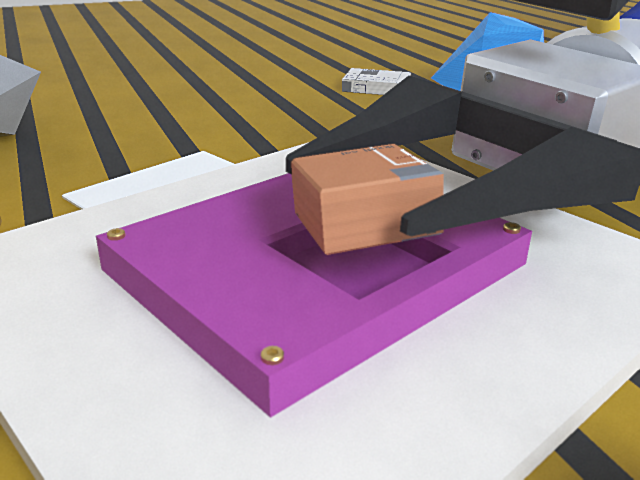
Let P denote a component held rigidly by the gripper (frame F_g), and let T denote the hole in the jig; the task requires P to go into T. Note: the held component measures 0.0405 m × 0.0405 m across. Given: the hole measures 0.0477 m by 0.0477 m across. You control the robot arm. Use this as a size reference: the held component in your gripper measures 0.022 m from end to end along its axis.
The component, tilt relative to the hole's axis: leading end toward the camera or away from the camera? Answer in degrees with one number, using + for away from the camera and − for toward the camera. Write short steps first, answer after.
If it were straight, the component would be seen about 63° from end-on
It's seen about 68° from end-on
Its top leans 68 - 63 = 5° away from the camera, so its leading end points toward the camera
Answer: -5
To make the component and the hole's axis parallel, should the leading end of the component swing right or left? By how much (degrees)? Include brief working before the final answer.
Leading end at (364, 224)
20 mm back along its center line: (362, 169)
If it were straight, that would be at (367, 171)
The difference has a component of 5.6 px left
At about 2.98 px/mm, that's 5.6 / 2.98 = 1.9 mm
Its top leans asin(1.9 / 20) = 5° that way, so its leading end points right
Answer: 5° left
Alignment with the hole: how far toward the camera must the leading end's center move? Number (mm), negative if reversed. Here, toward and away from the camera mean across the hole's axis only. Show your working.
Leading end at (364, 224), hole at (358, 243)
Gap along the axis ≈ 9.3 mm
Pushed straight in, it lands at (363, 247)
Its miss has a component of 4.2 px toward the camera
Scale that way ≈ 1.35 px/mm
Offset = 4.2 / 1.35 = 3.1 mm
Answer: -3.1
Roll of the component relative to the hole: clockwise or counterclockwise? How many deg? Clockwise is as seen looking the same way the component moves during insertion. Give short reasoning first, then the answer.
Across its leading end, its midline runs from (311, 233) to (416, 215)
Matched to the hole, that would run from (324, 241) to (401, 209)
So it's rolled about 26° clockwise
Answer: 26° clockwise
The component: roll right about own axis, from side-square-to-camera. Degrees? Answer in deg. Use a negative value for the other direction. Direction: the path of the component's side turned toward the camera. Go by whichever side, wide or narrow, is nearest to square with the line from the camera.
18
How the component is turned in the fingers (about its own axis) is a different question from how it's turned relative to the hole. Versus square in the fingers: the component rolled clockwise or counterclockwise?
clockwise
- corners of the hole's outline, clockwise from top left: (266, 240), (358, 203), (452, 246), (358, 295)
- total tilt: 8°
